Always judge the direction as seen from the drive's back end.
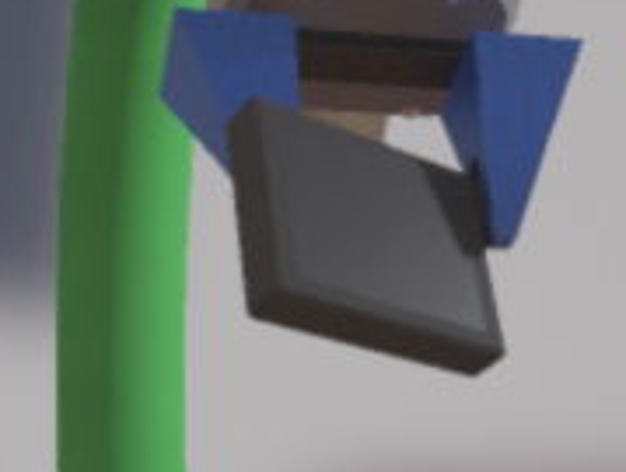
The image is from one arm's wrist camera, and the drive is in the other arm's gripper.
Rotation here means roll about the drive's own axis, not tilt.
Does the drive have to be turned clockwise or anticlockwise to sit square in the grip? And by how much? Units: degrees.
clockwise, 22.4°
